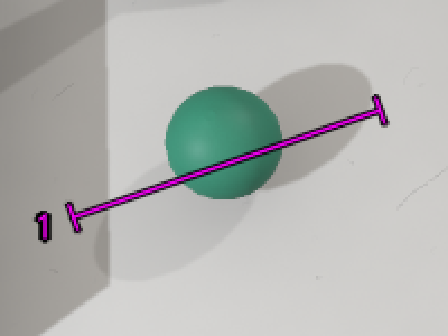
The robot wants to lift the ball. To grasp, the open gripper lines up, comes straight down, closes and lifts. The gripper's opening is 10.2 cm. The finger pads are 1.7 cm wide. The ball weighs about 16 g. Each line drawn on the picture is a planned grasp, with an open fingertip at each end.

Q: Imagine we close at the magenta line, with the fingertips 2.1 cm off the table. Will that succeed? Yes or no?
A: Yes
